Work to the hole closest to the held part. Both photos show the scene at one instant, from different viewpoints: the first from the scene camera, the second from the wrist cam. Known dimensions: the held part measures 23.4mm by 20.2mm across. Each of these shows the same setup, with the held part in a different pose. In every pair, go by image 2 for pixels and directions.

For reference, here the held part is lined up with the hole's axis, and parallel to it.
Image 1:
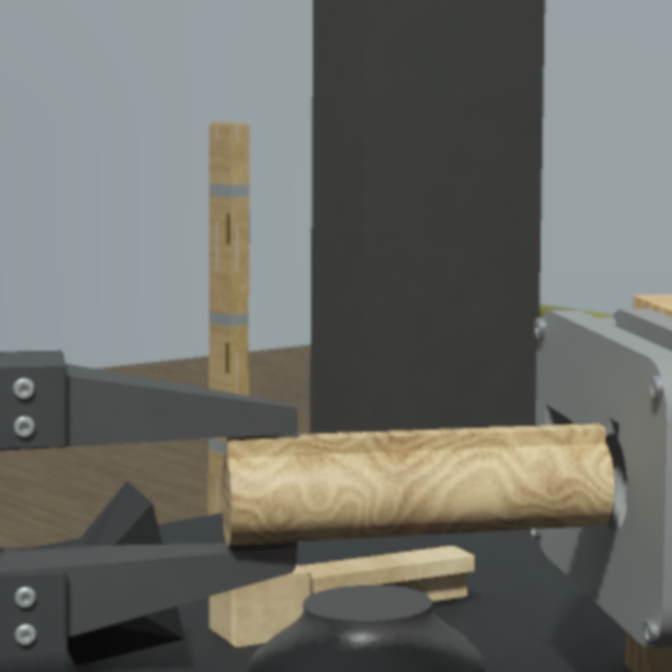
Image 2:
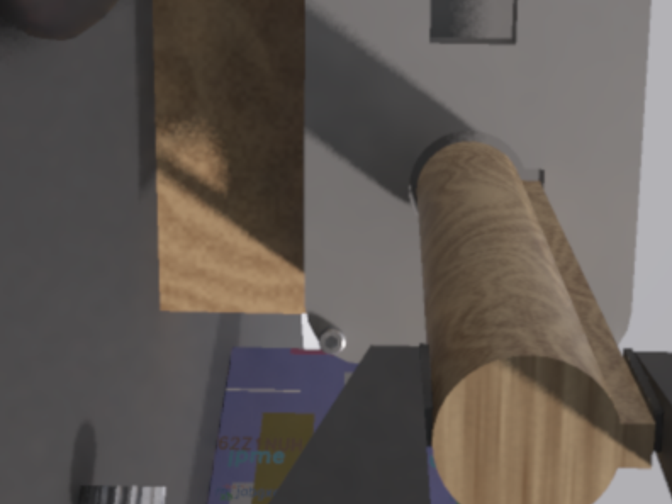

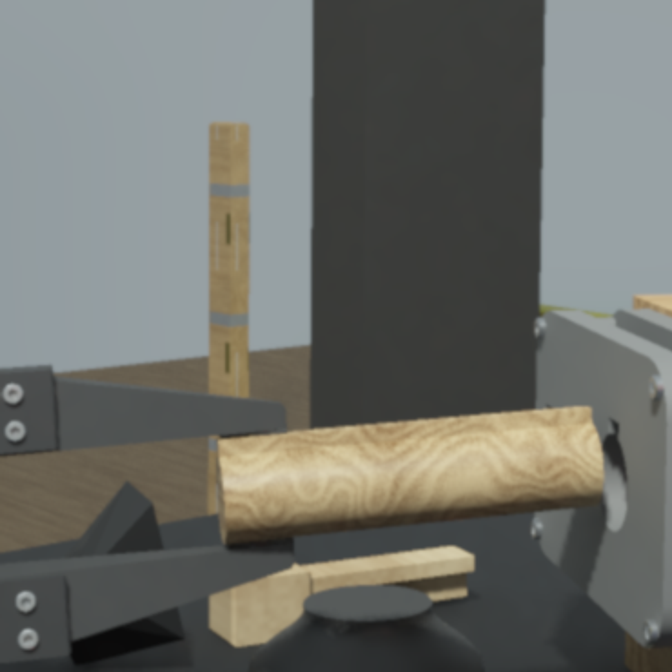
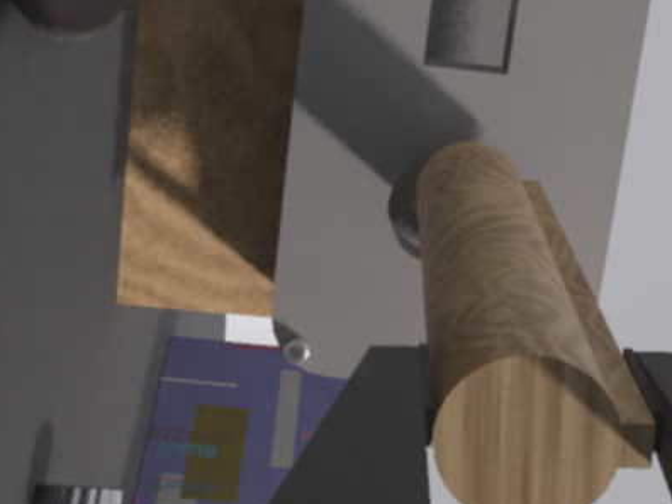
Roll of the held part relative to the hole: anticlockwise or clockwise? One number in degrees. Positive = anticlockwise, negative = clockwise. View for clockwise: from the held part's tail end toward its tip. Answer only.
6.0
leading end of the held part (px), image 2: (469, 192)
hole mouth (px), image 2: (445, 210)
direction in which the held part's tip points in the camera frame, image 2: [0.02, -0.18, 0.98]
